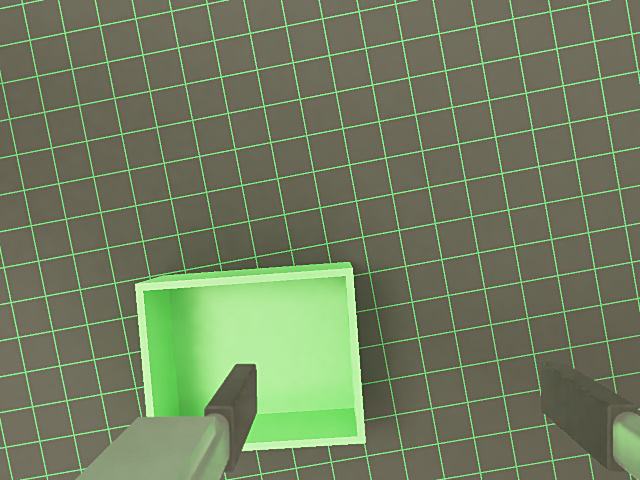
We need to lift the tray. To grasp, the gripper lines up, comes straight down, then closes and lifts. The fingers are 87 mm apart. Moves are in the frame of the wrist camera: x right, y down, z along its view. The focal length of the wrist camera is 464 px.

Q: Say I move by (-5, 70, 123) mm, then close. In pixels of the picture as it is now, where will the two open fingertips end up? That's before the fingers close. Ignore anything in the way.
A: (277, 441) and (429, 440)

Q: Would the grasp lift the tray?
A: No.
